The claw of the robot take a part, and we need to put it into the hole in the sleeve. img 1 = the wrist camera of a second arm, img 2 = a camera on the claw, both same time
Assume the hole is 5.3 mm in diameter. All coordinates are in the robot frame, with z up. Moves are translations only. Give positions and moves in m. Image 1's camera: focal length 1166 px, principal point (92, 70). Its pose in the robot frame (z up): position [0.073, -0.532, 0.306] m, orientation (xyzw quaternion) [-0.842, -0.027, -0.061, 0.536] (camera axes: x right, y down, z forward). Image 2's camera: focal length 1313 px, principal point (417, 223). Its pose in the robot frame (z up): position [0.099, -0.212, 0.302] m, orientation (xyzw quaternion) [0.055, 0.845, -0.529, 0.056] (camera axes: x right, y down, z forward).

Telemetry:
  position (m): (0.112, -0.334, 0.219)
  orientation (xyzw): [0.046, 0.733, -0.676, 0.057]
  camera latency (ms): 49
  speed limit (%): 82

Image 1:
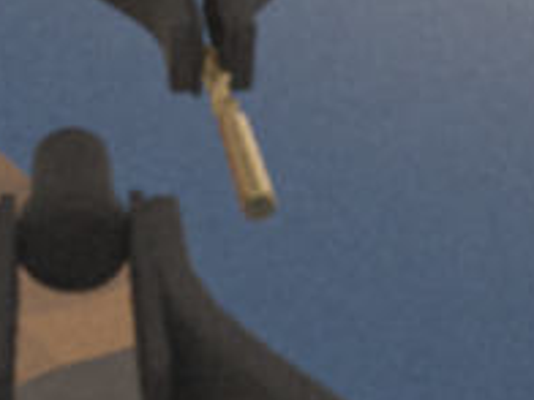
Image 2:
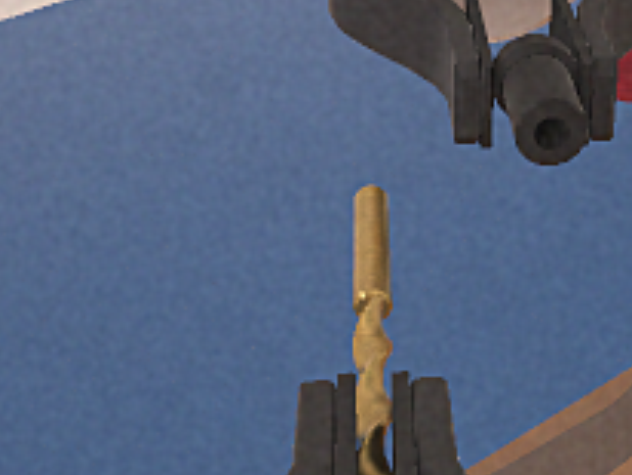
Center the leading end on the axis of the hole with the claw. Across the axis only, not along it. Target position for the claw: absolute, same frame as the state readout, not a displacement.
(0.084, -0.334, 0.224)
